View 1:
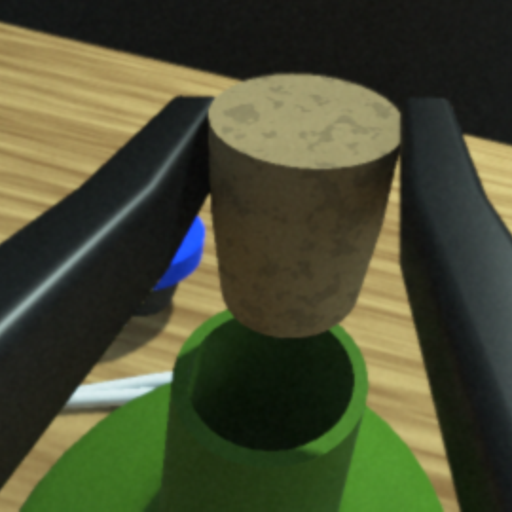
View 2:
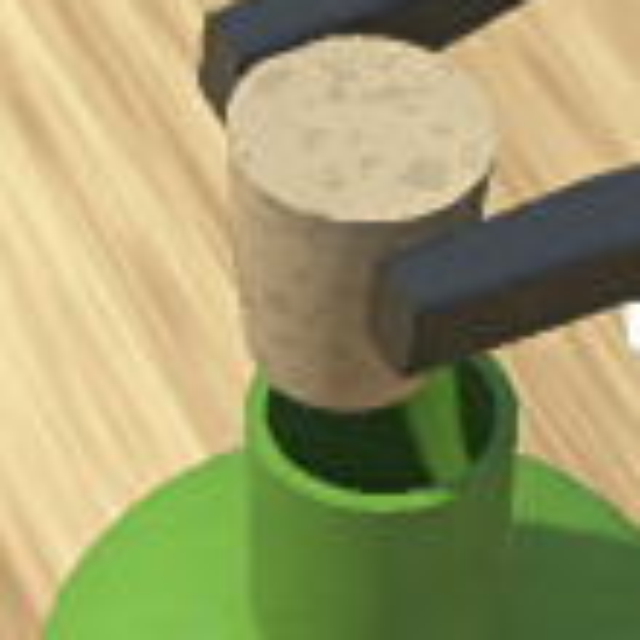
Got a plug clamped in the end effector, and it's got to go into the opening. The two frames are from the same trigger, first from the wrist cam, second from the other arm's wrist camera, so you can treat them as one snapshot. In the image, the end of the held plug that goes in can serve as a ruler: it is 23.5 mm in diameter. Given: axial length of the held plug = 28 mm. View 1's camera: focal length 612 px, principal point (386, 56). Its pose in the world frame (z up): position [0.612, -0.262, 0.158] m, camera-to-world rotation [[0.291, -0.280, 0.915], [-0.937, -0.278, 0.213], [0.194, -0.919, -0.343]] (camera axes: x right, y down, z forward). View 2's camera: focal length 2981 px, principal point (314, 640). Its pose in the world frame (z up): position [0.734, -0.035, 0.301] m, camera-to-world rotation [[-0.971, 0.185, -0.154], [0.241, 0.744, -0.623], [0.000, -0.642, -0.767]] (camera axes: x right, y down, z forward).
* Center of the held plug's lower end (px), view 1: (291, 282)
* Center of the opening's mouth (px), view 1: (273, 372)
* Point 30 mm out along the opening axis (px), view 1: (303, 198)
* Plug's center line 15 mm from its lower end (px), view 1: (300, 196)
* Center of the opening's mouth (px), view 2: (381, 409)
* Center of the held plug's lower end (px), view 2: (344, 335)
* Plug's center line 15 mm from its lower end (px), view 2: (353, 225)
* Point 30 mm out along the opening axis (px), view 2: (386, 187)
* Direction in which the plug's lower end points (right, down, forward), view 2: [-0.05, 0.61, 0.79]
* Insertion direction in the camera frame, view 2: [0.00, 0.64, 0.77]
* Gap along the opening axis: 13 mm
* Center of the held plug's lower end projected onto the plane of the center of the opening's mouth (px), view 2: (343, 424)
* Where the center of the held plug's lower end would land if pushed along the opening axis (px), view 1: (279, 348)
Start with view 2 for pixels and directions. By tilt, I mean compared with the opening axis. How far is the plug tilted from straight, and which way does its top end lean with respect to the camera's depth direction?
2 degrees, top end toward the camera
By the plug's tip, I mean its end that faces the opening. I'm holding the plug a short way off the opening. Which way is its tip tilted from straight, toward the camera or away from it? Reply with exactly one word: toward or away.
away
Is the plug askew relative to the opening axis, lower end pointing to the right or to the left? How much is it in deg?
Left, 3°
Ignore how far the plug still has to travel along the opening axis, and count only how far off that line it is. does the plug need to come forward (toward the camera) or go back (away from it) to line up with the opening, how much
back, 2 mm
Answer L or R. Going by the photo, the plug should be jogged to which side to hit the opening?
R
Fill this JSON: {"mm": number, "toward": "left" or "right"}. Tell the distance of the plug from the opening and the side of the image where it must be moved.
{"mm": 4, "toward": "right"}
